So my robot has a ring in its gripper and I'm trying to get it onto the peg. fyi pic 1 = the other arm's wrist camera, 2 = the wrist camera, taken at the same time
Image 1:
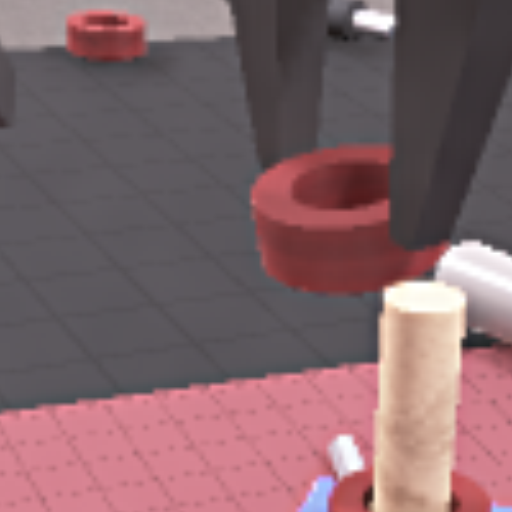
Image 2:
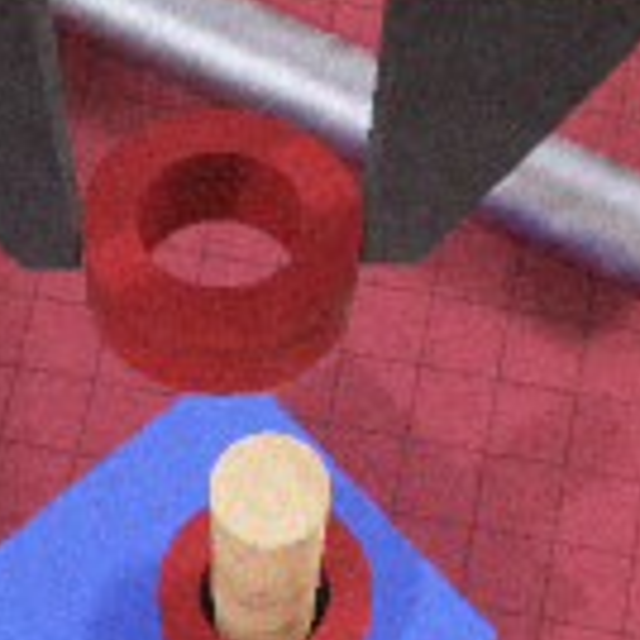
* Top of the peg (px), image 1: (424, 297)
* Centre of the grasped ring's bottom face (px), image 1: (355, 251)
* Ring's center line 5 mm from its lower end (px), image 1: (349, 204)
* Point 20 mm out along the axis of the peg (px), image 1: (436, 111)
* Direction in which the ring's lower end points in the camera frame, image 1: [0.05, 0.82, 0.57]
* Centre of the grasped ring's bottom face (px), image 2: (220, 285)
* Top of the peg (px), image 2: (269, 489)
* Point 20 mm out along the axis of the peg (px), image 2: (275, 373)
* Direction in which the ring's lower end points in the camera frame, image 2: [-0.01, 0.44, 0.90]
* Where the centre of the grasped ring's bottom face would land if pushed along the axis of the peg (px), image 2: (221, 338)
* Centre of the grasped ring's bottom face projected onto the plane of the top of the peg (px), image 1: (351, 330)
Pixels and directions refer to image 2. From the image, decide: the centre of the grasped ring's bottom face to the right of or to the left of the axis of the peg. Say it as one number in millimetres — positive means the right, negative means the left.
-3.6
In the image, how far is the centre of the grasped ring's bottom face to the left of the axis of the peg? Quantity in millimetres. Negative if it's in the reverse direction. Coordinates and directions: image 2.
3.6
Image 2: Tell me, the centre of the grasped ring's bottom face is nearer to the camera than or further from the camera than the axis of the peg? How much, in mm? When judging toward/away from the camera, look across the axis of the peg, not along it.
Further, 11.5 mm
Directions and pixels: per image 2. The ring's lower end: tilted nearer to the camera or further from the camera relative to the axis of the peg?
Nearer
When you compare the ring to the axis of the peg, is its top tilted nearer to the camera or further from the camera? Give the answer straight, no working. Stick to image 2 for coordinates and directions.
Further
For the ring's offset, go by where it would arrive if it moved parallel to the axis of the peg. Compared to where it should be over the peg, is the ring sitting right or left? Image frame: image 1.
left
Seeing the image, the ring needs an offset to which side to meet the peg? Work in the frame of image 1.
The right
